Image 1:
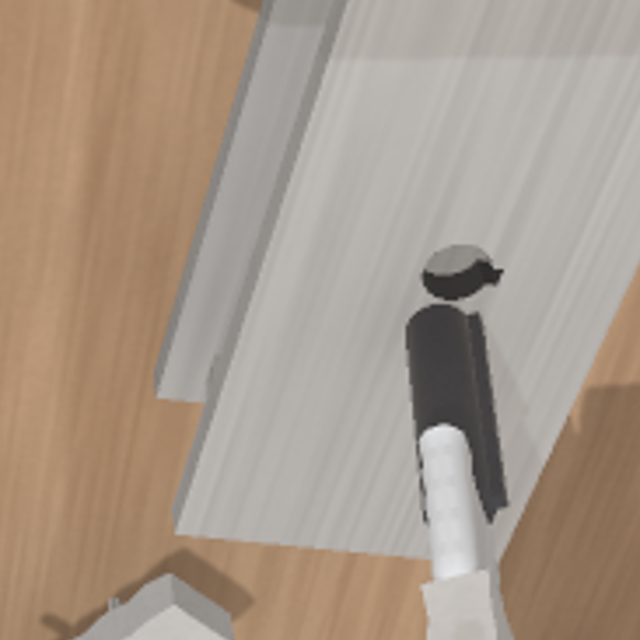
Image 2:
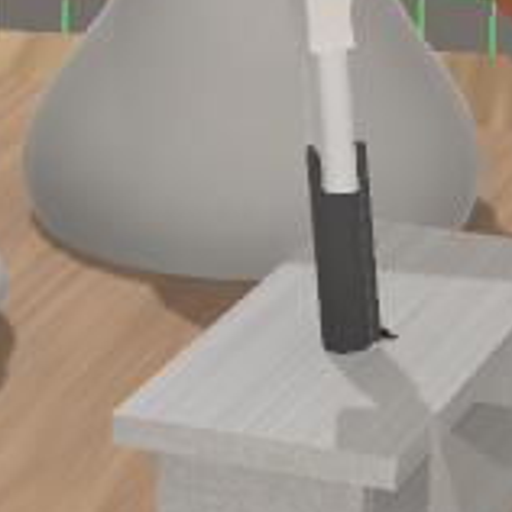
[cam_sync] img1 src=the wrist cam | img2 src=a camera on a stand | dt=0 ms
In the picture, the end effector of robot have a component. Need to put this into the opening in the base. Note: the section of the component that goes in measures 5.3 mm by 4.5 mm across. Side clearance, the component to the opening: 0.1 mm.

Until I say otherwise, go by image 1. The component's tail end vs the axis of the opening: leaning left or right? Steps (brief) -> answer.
Tip at (438, 328)
20 mm back along its center line: (461, 531)
If it were straight, that would be at (496, 535)
The difference has a component of 32.3 px left
At about 16.4 px/mm, that's 32.3 / 16.4 = 2.0 mm
Its tail end leans asin(2.0 / 20) = 6° that way, so its tip points right
Answer: left
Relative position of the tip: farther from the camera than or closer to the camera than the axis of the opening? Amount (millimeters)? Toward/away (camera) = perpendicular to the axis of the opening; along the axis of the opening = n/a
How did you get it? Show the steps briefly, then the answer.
Image 1: tip at (438, 328), opening at (457, 272)
Image 2: tip at (347, 345), opening at (363, 332)
Let g be the gap along the axis, d the offset away from image 1's camera, and s the offset to the right in image 1
s ≈ -2.2 mm
In image 1 it looks 3.3 mm out along the axis: 0.65 g + 0.76 d + 0.01 s = 3.3
In image 2 it looks -1.2 mm out along the axis: 0.94 g - 0.34 d + 0.07 s = -1.2
Solving: g = 0.4 mm, d = 4.1 mm
Answer: 4.1 mm farther
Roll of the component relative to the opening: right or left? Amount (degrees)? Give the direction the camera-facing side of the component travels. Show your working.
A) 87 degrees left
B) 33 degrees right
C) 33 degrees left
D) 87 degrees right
Across its tip, its midline runs from (400, 338) to (476, 318)
Matched to the opening, that would run from (401, 321) to (475, 336)
So it's rolled about 33° left
Answer: C
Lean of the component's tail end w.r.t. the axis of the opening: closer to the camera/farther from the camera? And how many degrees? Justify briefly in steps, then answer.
If it were straight, the component would be seen about 41° from end-on
It's seen about 39° from end-on
Its tail end leans 41 - 39 = 2° closer to the camera, so its tip points farther from the camera
Answer: 2 degrees closer
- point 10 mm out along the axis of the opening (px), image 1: (486, 370)
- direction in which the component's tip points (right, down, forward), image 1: [0.03, -0.70, 0.72]
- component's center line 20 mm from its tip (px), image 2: (329, 127)
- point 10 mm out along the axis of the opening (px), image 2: (366, 226)
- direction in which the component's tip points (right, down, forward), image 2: [0.08, 0.99, 0.12]
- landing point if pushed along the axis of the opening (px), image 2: (347, 349)
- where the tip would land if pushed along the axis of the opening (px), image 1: (437, 325)
